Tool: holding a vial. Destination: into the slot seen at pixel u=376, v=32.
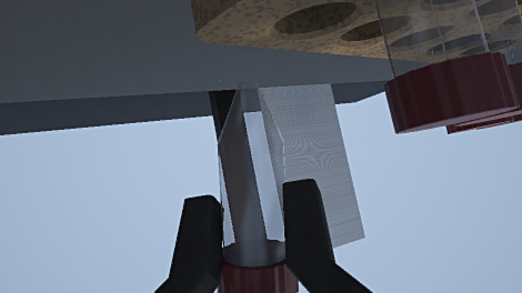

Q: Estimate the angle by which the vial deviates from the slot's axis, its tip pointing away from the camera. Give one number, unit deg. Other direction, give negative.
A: -11
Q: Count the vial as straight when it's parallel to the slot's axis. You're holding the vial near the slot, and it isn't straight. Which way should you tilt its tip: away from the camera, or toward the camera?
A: away
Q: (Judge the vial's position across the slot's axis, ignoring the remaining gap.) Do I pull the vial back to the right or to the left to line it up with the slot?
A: right
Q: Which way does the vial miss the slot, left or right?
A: left
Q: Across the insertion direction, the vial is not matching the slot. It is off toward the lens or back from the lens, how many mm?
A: Toward the lens, 14 mm.
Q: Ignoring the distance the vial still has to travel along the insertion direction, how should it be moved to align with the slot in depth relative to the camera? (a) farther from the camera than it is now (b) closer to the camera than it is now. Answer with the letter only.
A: a
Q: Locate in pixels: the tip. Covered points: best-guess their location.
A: (247, 82)
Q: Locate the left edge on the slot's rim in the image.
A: (341, 41)
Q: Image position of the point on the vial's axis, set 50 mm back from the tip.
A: (257, 271)
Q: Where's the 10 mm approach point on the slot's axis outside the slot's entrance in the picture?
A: (384, 66)
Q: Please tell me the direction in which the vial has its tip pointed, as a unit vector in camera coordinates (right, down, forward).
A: [-0.05, -1.00, -0.05]
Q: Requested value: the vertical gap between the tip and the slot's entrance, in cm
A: 0.9 cm
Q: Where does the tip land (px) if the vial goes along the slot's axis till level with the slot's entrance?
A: (241, 49)
